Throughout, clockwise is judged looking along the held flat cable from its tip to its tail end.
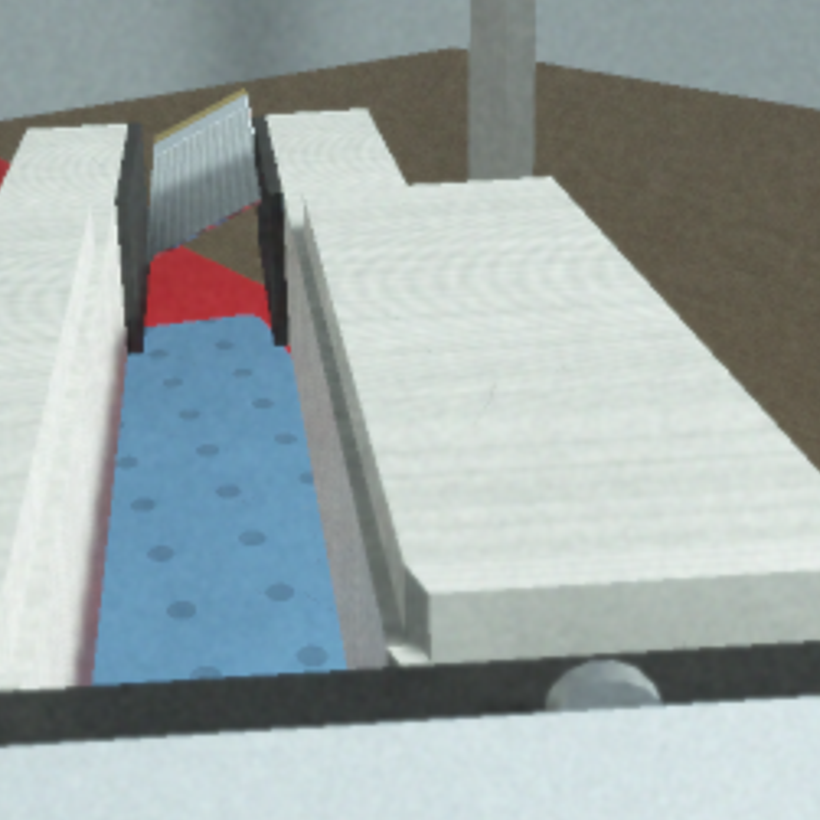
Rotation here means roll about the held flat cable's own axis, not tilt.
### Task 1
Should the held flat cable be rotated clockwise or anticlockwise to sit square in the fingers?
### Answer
anticlockwise

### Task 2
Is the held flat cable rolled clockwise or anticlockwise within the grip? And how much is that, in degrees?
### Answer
clockwise, 26.1°
